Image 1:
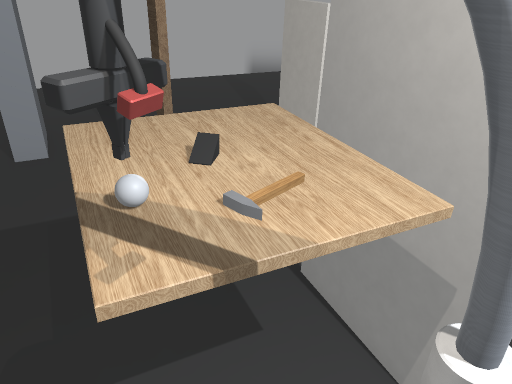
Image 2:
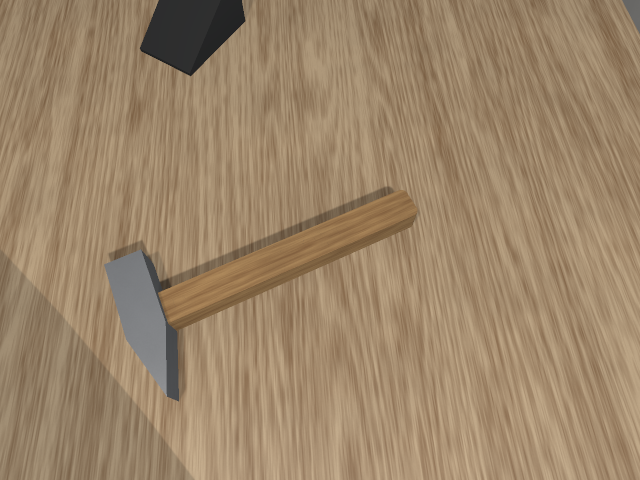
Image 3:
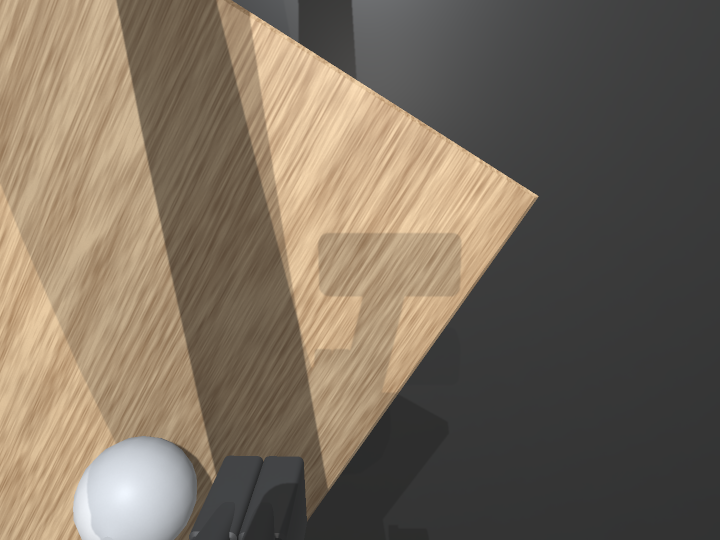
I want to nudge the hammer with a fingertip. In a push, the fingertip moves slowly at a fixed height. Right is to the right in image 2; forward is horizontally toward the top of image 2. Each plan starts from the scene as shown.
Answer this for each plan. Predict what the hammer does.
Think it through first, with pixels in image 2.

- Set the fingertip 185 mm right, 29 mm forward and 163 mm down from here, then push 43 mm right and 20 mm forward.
Center of mass: (163, 307)
Path: (109, 412) to (189, 375)
Looking along the push, its line passes 43 mm right of the center of mass.
Pushing on the right turns it counterclockwise.
Answer: It slides, and turns counterclockwise by about 25° (seen from above).

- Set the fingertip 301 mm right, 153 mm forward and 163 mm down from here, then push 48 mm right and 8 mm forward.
Center of mass: (163, 307)
Path: (314, 218) to (385, 207)
Looking along the push, its line passes 50 mm left of the center of mass.
The fingertip meets that side 74° from head-on, so it slides along it, and the force ends up near the center of mass.
Answer: It slides along with almost no turn.
